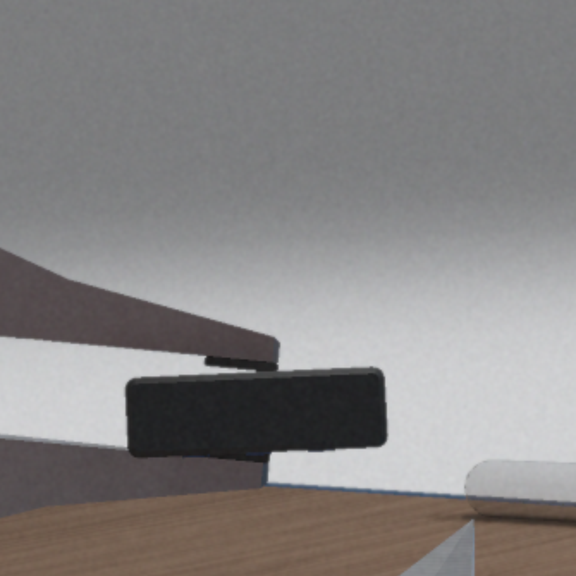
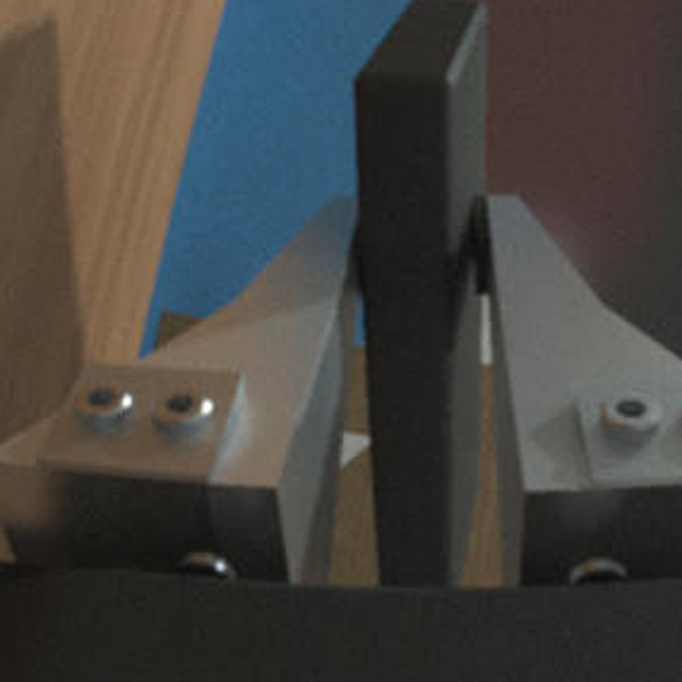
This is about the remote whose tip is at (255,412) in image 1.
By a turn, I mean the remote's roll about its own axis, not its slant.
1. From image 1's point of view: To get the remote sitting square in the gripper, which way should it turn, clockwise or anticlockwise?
clockwise

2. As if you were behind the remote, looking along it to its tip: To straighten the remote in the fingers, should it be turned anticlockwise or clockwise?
anticlockwise

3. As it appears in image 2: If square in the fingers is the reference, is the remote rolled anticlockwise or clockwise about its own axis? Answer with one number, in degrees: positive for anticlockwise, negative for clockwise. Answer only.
-8

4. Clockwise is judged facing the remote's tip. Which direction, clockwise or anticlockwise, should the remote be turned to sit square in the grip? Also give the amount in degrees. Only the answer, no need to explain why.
clockwise, 8°
